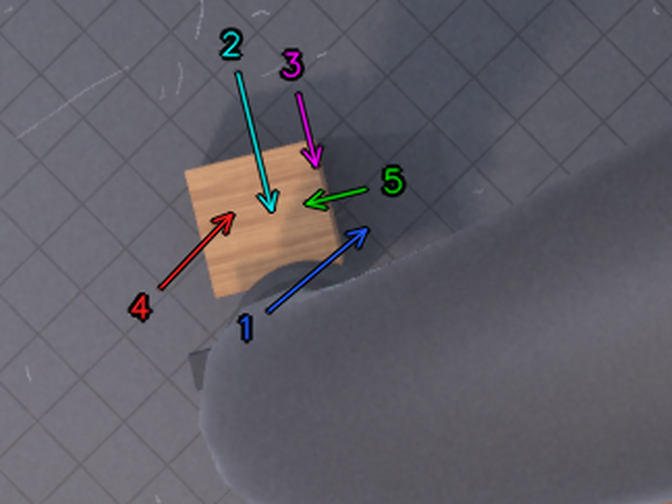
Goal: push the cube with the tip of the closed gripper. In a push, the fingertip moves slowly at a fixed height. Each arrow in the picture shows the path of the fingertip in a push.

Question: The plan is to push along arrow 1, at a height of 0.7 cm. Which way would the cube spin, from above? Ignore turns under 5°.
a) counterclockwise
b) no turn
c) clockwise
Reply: a
